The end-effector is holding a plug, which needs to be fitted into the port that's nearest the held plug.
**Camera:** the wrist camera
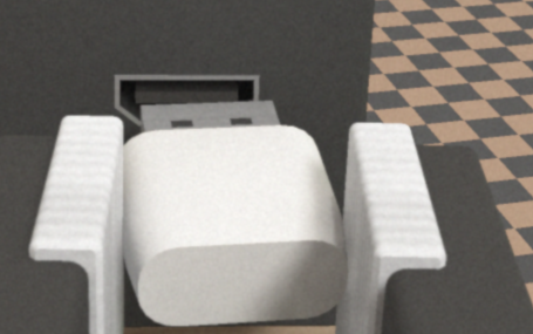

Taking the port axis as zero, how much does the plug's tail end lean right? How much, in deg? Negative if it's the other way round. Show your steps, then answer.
Leading end at (206, 120)
20 mm back along its center line: (231, 228)
If it were straight, that would be at (211, 217)
The difference has a component of 19.7 px right
At about 10.65 px/mm, that's 19.7 / 10.65 = 1.8 mm
Its tail end leans asin(1.8 / 20) = 5° that way, so its leading end points left
Answer: 5
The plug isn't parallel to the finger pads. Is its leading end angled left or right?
left
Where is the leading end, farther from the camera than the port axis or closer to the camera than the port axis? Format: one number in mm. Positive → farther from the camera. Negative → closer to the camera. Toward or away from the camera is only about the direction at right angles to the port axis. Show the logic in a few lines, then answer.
Leading end at (206, 120), port at (186, 100)
Gap along the axis ≈ 3.9 mm
Pushed straight in, it lands at (205, 104)
Its miss has a component of 4.1 px farther from the camera
Scale that way ≈ 8.21 px/mm
Offset = 4.1 / 8.21 = 0.5 mm
Answer: 0.5
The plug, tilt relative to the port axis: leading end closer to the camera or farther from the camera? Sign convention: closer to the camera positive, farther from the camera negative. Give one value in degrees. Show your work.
If it were straight, the plug would be seen about 27° from end-on
It's seen about 32° from end-on
Its tail end leans 32 - 27 = 5° farther from the camera, so its leading end points closer to the camera
Answer: 5
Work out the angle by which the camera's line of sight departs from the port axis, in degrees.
26°
